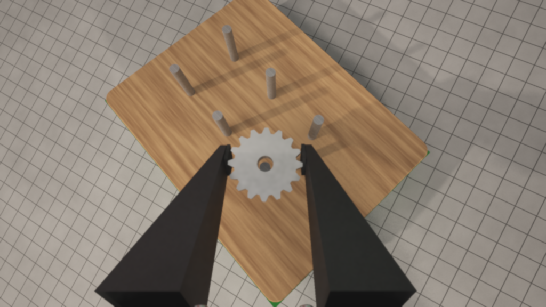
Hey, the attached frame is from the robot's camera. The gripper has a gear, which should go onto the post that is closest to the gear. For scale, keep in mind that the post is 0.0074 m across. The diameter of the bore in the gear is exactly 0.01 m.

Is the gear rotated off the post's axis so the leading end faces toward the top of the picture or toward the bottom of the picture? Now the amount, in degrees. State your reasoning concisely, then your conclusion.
Leading end at (265, 165)
10 mm back along its center line: (265, 163)
If it were straight, that would be at (265, 162)
The difference has a component of 1.1 px toward the bottom of the picture
At about 1.6 px/mm, that's 1.1 / 1.6 = 0.7 mm
Its tail end leans asin(0.7 / 10) = 4° that way, so its leading end points toward the top of the picture
Final answer: up, 4°
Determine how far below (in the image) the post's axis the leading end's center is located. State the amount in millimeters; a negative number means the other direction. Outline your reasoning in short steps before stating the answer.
Leading end at (265, 165), post at (264, 167)
Gap along the axis ≈ 4.7 mm
Pushed straight on, it lands at (266, 167)
Its miss has a component of 0.1 px toward the top of the picture
Scale that way ≈ 1.46 px/mm
Offset = 0.1 / 1.46 = 0.1 mm
Final answer: -0.1
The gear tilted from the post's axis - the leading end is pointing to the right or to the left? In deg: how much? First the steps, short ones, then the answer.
Leading end at (265, 165)
10 mm back along its center line: (265, 163)
If it were straight, that would be at (265, 162)
The difference has a component of 0.0 px to the left
At about 1.63 px/mm, that's 0.0 / 1.63 = 0.0 mm
Its tail end leans asin(0.0 / 10) = 0° that way
Final answer: 0°
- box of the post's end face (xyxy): [259, 161, 270, 172]
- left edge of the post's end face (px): (259, 167)
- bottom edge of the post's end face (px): (264, 172)
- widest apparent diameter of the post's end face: 11 px
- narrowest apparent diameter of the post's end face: 11 px
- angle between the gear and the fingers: 52°
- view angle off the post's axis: 12°
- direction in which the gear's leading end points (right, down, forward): [0.01, 0.16, 0.99]
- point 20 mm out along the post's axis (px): (263, 160)
